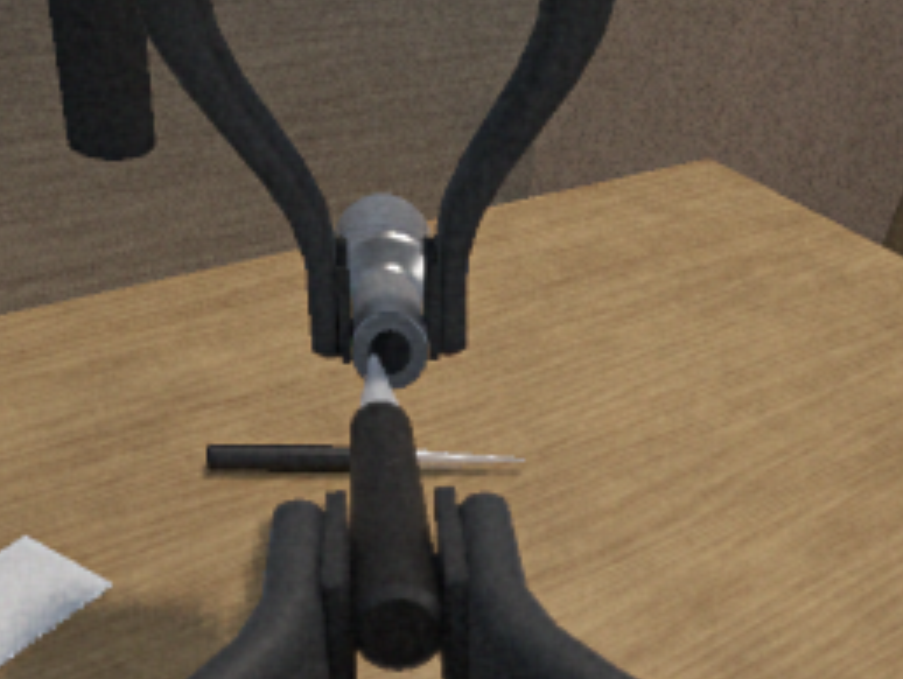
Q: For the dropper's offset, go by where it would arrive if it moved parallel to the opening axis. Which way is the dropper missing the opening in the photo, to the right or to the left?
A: It's missing it to the left.
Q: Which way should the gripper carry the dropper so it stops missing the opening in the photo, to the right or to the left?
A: It should carry it to the right.
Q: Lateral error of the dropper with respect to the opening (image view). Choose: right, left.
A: Left
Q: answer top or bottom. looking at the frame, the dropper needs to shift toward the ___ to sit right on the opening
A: bottom
